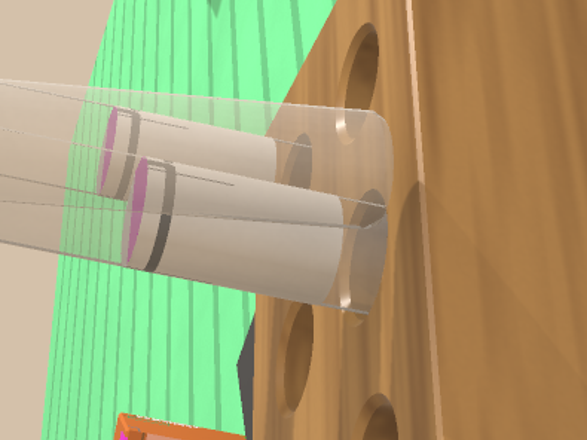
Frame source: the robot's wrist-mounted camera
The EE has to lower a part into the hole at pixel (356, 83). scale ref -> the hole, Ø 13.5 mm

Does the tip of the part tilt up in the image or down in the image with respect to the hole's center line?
Up
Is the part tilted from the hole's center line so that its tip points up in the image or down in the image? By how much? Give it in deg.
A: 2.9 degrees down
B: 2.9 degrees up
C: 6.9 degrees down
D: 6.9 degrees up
D
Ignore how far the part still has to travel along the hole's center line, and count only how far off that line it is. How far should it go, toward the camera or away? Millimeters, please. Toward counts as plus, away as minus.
-28 mm
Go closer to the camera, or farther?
Farther.
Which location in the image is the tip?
[377, 170]
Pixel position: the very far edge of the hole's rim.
[341, 81]
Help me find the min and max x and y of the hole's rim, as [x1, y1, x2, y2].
[337, 29, 376, 137]
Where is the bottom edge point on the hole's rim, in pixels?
[345, 137]
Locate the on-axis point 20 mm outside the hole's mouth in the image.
[198, 49]
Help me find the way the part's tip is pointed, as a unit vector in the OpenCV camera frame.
[0.99, 0.09, 0.09]
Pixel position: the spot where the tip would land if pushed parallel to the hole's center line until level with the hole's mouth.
[417, 178]
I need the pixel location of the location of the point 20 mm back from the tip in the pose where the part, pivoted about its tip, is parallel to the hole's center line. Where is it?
[187, 131]
